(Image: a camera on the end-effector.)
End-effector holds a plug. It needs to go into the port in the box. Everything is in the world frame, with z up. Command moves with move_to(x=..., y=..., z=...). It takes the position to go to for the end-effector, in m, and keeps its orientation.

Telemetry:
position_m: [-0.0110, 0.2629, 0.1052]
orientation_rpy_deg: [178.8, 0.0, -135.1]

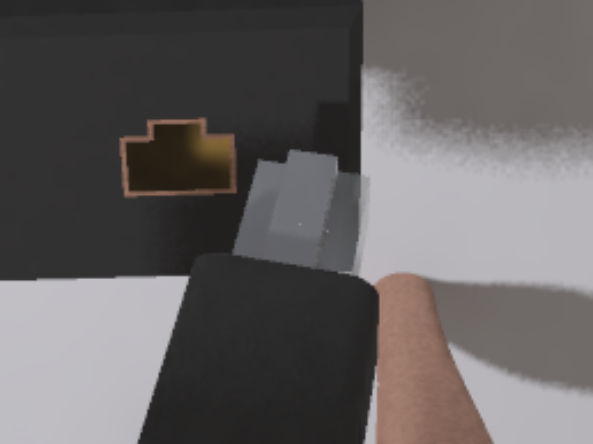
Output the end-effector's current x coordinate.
-0.0110

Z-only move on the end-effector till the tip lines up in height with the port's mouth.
move_to(x=-0.0110, y=0.2629, z=0.0919)
